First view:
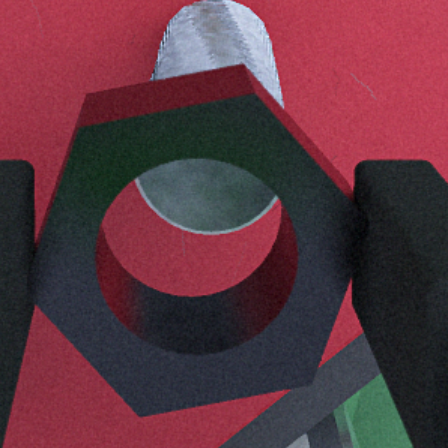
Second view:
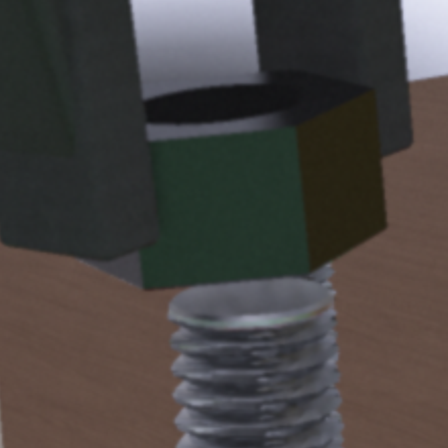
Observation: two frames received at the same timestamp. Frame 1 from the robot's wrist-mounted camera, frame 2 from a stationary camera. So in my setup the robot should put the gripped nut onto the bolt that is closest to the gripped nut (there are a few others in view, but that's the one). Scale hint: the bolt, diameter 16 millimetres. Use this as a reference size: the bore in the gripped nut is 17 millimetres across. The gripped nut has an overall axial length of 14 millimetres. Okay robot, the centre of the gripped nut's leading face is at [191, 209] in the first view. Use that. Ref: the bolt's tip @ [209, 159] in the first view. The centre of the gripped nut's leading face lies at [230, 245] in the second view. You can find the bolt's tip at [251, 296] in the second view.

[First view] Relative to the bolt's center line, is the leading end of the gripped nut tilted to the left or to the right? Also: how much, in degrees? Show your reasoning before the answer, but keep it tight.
Leading end at [191, 209]
10 mm back along its center line: [195, 243]
If it were straight, that would be at [187, 243]
The difference has a component of 7.5 px to the right
At about 11.63 px/mm, that's 7.5 / 11.63 = 0.6 mm
Its rear end leans asin(0.6 / 10) = 3° that way, so its leading end points to the left
Answer: left, 3 degrees

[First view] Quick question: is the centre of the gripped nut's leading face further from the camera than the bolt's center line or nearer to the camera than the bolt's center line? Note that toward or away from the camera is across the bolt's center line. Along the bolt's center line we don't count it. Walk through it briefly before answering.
The first view: leading end at [191, 209], bolt at [209, 159]
The second view: leading end at [230, 245], bolt at [251, 296]
Let g be the gap along the axis, d the offset away from the first view's camera, and s the offset to the right in the first view
s ≈ -1.4 mm
In the first view it looks 4.8 mm out along the axis: 0.26 g + 0.97 d + 0.02 s = 4.8
In the second view it looks 4.8 mm out along the axis: 0.97 g + 0.18 d - 0.16 s = 4.8
Solving: g = 4.0 mm, d = 3.9 mm
Answer: further
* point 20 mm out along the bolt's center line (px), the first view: [205, 222]
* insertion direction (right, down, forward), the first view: [0.06, -0.11, 0.99]
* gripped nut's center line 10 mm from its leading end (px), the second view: [219, 141]
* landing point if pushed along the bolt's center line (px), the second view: [233, 287]
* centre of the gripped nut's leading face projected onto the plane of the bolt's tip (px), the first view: [192, 197]
